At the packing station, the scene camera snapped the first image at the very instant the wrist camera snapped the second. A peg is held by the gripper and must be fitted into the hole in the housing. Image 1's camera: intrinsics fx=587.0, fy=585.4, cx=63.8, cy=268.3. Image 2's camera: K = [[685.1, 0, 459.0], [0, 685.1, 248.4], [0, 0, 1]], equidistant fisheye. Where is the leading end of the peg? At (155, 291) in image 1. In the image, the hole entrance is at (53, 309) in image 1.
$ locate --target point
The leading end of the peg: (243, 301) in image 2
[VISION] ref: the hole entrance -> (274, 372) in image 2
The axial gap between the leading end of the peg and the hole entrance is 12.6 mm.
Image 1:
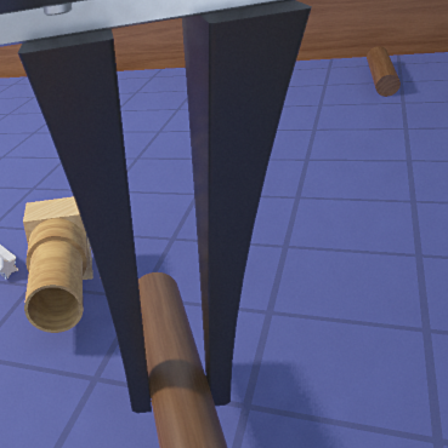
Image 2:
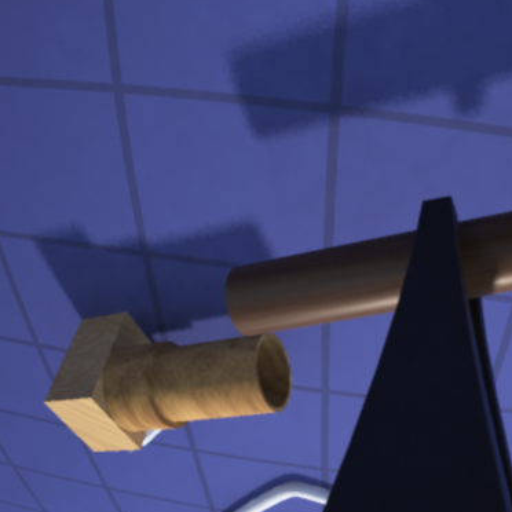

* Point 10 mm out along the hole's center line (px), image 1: (52, 324)
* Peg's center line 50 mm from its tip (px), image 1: (178, 389)
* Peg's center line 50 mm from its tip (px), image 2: (456, 261)
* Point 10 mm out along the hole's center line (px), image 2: (306, 368)
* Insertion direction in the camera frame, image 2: [-0.97, 0.18, 0.17]
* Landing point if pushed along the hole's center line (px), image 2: (197, 309)
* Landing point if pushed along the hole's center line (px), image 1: (151, 273)
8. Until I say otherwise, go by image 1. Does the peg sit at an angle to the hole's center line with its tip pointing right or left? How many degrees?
Left, 1°
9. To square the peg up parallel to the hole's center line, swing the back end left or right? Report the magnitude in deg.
Left, 1°
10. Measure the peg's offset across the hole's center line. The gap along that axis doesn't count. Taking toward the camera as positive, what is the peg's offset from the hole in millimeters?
13.6 mm
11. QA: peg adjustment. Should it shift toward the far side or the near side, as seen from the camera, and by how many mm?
Far side, 13.6 mm
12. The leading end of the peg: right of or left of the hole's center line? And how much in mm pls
Right, 37.3 mm
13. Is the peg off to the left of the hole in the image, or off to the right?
It's off to the right.
